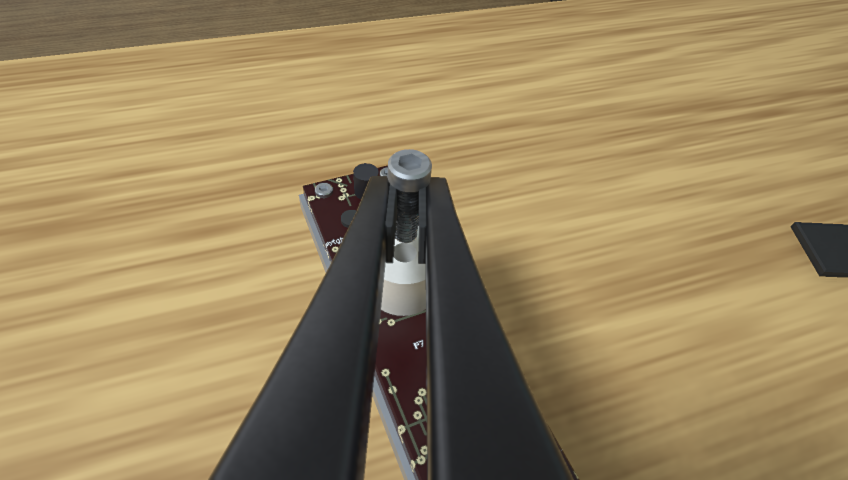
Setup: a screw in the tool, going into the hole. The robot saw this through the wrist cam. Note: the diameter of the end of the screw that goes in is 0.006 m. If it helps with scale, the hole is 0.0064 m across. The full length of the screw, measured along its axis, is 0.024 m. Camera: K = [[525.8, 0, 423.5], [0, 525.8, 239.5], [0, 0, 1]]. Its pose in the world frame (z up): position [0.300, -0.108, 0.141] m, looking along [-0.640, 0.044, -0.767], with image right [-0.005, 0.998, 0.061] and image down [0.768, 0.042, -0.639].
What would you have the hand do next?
It's lined up and straight, so guide it straight in.

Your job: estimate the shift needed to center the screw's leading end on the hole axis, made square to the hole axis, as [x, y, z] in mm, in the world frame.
[-0.1, 0.0, 0.0]

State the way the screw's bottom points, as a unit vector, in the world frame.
[0.00, -0.01, -1.00]

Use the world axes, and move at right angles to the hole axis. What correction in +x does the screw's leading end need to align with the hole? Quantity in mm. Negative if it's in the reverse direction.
0
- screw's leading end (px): [405, 234]
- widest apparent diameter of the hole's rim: 25 px
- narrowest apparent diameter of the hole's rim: 19 px
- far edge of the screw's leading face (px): [405, 225]
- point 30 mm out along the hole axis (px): [409, 163]
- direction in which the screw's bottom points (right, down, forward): [-0.07, 0.64, 0.77]
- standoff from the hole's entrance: 7 mm
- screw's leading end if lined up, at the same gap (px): [405, 234]
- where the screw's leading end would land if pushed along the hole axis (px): [404, 252]
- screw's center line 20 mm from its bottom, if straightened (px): [408, 174]
